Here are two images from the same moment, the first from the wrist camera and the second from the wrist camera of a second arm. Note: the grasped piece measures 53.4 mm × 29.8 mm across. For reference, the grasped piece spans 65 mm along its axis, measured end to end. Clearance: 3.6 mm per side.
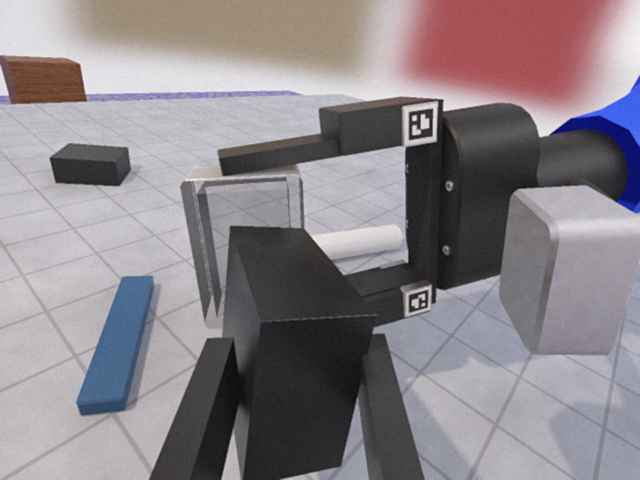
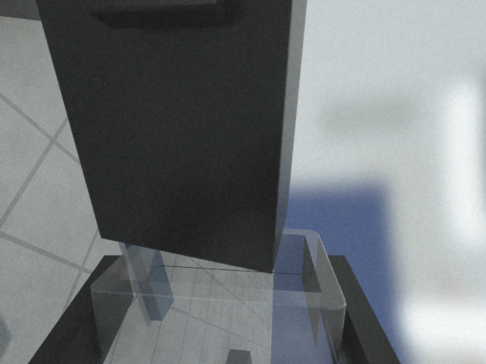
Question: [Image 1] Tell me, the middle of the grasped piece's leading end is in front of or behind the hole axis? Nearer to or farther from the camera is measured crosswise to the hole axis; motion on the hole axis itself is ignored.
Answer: Behind
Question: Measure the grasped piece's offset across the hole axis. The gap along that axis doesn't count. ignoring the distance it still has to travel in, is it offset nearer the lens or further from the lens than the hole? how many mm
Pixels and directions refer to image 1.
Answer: further from the lens, 6.9 mm
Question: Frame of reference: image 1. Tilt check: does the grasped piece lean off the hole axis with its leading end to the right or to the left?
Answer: Left
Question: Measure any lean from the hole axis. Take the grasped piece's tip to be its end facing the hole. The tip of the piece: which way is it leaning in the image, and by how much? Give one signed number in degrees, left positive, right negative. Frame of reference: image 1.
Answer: 11°
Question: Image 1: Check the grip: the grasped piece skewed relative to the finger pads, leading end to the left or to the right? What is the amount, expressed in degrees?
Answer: 18 deg left
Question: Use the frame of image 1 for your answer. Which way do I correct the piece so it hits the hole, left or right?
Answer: left
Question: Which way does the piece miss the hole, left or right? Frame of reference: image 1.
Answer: right
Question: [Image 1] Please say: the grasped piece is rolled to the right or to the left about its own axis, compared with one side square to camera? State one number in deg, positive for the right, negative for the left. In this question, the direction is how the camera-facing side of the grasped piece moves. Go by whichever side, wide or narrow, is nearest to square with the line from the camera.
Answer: +24
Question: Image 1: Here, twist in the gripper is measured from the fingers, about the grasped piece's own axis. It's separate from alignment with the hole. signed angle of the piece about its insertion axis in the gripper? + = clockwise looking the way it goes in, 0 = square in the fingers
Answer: +10°
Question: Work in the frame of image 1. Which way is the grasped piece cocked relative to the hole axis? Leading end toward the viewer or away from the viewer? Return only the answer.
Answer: Away
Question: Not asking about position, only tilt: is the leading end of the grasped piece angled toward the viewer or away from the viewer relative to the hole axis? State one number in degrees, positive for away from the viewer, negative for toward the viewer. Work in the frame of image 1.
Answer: +2
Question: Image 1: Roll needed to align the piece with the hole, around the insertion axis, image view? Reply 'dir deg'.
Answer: ccw 11
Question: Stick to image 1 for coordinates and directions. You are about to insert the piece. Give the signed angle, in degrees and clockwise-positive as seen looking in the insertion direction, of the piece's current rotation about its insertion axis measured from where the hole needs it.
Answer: +11°
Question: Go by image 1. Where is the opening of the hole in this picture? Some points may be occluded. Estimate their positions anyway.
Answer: (250, 258)
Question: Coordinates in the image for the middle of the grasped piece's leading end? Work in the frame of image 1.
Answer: (261, 286)
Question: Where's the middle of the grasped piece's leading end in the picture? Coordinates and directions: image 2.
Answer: (200, 225)
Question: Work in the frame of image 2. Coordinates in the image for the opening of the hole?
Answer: (225, 253)
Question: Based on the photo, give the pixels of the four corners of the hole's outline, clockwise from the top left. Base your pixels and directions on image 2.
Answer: (162, 227), (304, 235), (321, 292), (116, 279)
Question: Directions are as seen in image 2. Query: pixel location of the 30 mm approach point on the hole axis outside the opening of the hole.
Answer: (225, 171)
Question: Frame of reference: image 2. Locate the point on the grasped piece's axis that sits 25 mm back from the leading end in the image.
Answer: (195, 155)
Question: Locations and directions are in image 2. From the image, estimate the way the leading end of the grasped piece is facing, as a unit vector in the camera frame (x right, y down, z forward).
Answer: [-0.01, 0.90, 0.44]
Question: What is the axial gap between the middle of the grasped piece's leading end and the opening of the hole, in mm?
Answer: 12.4
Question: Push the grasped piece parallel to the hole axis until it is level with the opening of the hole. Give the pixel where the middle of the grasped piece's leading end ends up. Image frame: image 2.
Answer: (201, 259)
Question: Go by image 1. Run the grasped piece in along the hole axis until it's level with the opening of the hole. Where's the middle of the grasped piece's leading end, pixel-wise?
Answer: (262, 272)
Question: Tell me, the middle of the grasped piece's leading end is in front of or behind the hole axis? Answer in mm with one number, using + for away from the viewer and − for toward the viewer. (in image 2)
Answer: -2.9
